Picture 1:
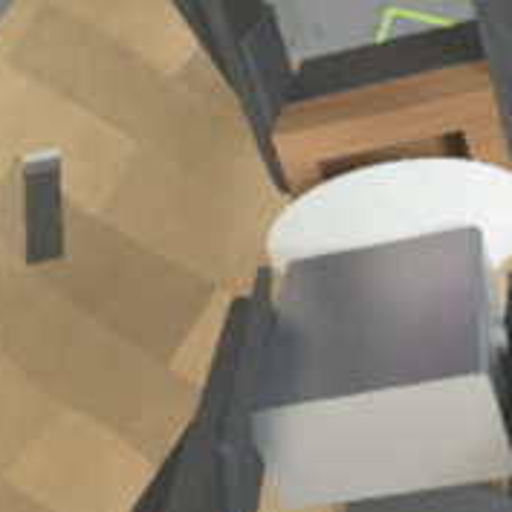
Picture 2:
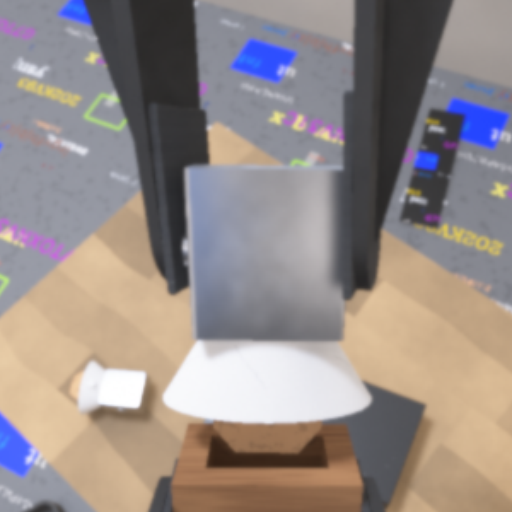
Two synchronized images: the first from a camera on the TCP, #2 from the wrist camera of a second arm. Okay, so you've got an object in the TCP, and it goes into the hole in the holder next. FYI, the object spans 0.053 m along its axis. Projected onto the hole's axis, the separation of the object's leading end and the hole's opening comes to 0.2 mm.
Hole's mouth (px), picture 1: (399, 180)
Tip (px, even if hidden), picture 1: (403, 192)
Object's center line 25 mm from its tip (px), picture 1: (394, 288)
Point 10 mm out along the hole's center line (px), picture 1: (396, 214)
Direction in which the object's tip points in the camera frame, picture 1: [0.07, -0.44, 0.90]
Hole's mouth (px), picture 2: (267, 451)
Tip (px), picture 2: (267, 445)
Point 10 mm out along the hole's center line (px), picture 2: (267, 406)
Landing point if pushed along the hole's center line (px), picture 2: (267, 445)
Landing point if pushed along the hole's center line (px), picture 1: (403, 192)
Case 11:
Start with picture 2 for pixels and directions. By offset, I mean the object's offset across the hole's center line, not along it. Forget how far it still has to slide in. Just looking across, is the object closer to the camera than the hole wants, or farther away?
farther away
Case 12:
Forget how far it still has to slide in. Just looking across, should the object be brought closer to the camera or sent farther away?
closer
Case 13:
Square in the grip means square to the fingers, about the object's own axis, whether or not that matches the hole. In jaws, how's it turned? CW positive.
-16°
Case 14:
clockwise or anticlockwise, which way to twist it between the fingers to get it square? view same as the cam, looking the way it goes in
clockwise
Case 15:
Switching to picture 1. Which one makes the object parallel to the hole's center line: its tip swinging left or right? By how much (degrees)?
0 degrees
